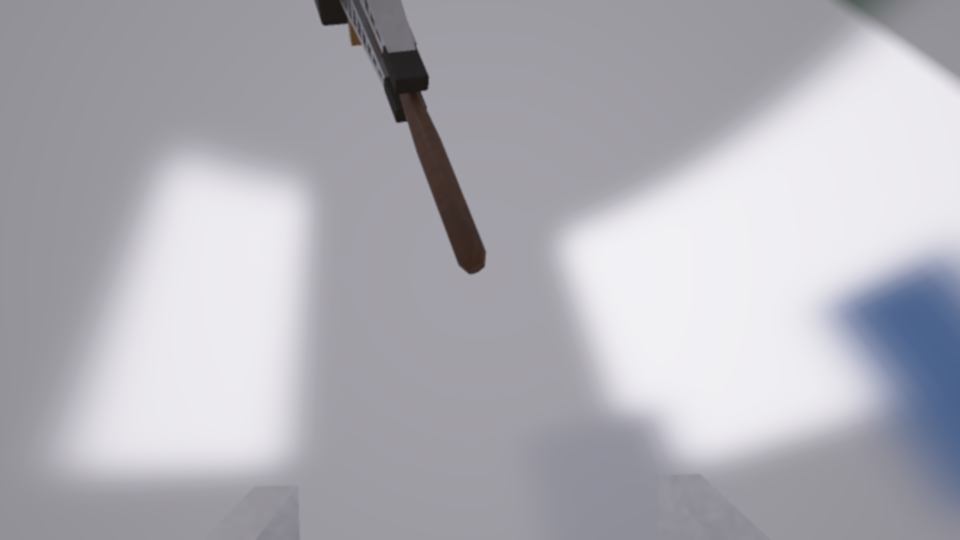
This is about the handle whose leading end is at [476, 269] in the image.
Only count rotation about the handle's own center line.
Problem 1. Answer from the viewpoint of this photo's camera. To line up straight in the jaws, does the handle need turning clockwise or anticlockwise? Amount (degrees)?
anticlockwise, 28 degrees
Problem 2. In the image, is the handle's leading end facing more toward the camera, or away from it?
toward
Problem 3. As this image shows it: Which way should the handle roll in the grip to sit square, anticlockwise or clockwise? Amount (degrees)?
anticlockwise, 28 degrees
